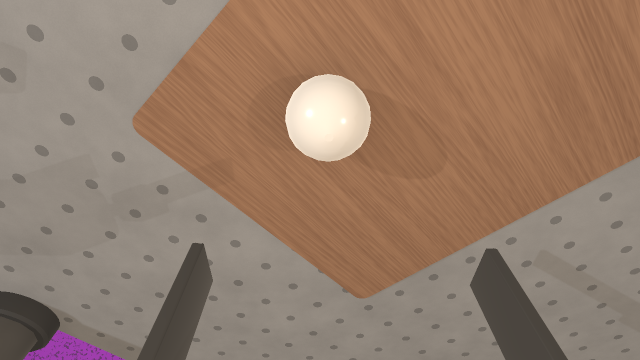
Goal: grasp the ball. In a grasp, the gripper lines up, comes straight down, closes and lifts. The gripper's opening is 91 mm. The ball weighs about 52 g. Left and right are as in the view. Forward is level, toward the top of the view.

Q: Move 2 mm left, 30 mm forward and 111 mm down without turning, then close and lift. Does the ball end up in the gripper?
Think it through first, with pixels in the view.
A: Open fingertips: (252, 79) and (408, 83)
Their height above the table: 35 mm
Way in: clear.
The fingers overlap it by 13 mm from their tips.
They meet a corner or a slope.
That's too steep for friction to hold.
Answer: No
